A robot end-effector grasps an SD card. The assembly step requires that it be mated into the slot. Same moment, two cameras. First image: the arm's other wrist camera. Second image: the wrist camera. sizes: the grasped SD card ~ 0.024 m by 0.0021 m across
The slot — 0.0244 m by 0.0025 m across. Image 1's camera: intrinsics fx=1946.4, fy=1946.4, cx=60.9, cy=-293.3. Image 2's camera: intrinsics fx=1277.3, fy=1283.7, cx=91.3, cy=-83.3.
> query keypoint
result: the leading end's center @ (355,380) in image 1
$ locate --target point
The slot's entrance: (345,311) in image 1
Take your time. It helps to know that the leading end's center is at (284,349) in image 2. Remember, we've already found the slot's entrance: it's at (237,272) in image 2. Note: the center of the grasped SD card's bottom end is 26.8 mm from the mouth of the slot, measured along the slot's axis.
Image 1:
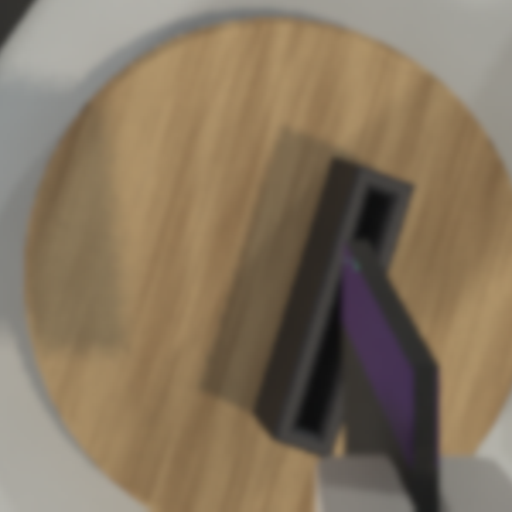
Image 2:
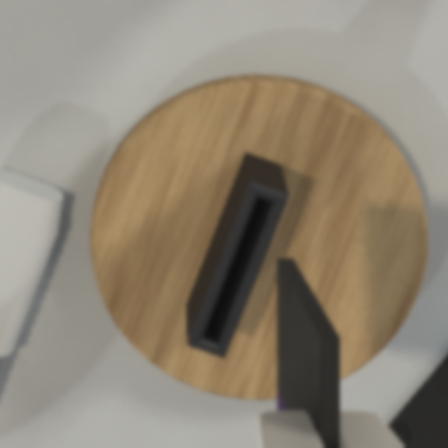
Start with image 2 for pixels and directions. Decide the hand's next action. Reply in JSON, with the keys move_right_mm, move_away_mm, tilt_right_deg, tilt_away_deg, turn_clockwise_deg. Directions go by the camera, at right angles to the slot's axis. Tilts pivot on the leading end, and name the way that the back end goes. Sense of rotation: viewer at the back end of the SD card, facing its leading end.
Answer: {"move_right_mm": -4.9, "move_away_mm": 1.1, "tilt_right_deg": -5, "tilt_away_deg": 9, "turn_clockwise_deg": 19}
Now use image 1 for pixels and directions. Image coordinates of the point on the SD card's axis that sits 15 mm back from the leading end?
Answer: (384,446)
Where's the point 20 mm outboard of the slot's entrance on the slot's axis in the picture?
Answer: (390,343)
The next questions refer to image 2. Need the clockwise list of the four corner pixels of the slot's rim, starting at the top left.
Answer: (258,198), (273,203), (217,345), (202,340)
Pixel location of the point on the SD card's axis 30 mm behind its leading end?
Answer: (327,444)
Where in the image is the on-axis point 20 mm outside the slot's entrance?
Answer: (245,337)
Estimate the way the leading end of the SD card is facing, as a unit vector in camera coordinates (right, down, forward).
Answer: [0.00, 0.00, 1.00]
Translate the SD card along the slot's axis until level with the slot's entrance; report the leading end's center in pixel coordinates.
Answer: (268,261)
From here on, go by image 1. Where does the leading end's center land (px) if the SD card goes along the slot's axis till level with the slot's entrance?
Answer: (300,332)
